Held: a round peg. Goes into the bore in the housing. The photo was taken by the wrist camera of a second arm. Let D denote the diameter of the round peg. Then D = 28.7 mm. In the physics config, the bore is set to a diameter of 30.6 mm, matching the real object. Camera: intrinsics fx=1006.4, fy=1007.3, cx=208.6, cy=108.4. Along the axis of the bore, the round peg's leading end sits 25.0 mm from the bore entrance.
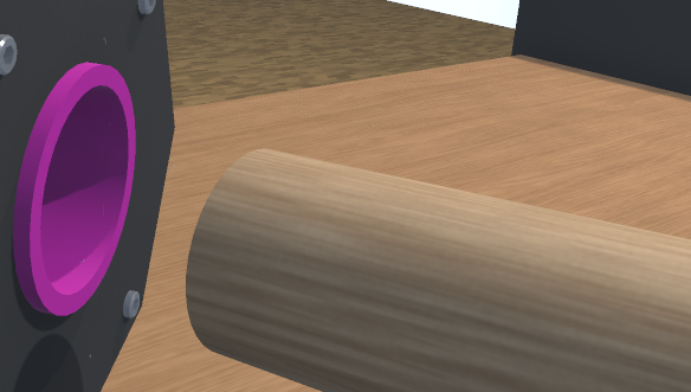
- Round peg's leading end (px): (248, 251)
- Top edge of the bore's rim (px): (108, 87)
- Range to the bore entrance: 14.8 cm
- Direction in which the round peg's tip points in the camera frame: [-0.81, -0.16, 0.57]
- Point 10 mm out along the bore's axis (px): (153, 201)
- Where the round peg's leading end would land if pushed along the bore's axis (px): (82, 219)
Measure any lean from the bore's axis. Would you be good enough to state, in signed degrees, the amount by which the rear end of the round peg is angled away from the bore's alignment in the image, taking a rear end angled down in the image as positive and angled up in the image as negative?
+4°
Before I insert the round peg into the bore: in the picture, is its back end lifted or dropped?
Dropped
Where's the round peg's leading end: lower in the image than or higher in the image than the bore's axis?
Lower
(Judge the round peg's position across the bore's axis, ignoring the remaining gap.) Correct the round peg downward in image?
No
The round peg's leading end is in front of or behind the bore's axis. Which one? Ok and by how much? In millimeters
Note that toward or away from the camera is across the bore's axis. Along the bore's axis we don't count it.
In front, 0.1 mm
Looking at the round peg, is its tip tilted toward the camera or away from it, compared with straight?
away
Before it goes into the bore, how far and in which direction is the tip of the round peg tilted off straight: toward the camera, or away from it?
18° away from the camera
